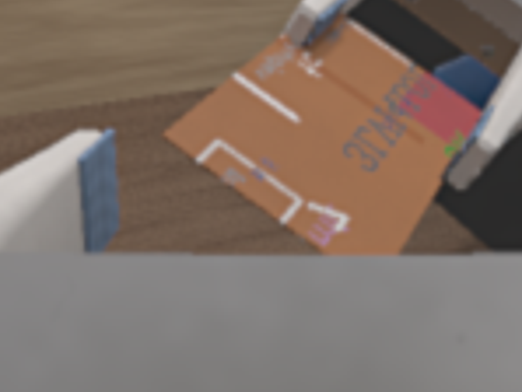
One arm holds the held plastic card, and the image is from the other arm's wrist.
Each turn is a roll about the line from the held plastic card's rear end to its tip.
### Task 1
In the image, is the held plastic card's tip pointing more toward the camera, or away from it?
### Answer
Toward
